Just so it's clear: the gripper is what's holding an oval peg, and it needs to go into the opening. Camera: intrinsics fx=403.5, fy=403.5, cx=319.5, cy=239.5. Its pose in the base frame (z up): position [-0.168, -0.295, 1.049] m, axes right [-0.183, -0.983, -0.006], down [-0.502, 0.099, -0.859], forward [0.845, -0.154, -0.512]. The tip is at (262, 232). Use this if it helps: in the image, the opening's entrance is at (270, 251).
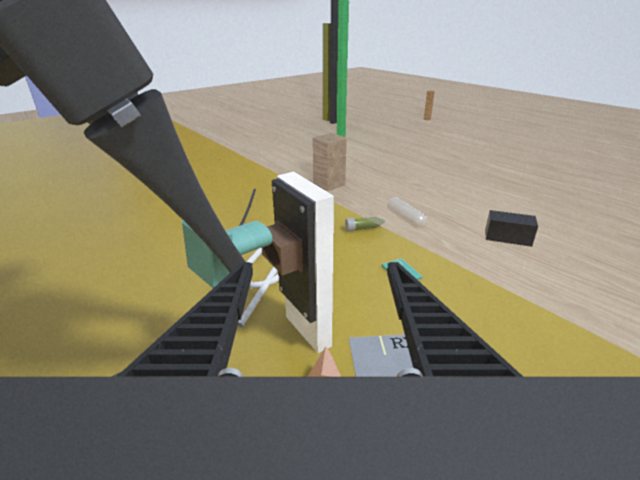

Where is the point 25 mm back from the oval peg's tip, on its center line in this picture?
(232, 243)

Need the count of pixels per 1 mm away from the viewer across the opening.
0.5

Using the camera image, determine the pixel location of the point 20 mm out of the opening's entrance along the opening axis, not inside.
(245, 260)

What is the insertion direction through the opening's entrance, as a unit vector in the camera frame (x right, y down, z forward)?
[0.83, -0.29, 0.47]

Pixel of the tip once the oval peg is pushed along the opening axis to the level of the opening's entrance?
(268, 230)

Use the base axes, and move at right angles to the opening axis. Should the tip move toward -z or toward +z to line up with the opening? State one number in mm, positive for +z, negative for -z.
-17.5

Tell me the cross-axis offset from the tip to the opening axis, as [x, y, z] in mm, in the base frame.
[-0.6, -0.3, -17.5]

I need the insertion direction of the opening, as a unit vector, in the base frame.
[0.39, -0.92, 0.00]

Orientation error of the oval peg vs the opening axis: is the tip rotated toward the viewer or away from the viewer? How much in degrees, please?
11 degrees away

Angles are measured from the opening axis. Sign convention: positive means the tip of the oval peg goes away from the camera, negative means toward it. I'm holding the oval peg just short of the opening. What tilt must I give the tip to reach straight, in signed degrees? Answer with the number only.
-11

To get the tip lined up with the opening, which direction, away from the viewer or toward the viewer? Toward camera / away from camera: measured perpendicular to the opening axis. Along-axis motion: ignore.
Away

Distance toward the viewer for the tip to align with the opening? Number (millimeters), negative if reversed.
-9.0

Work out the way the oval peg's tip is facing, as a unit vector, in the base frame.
[0.54, -0.84, -0.07]

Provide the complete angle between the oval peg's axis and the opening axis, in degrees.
11
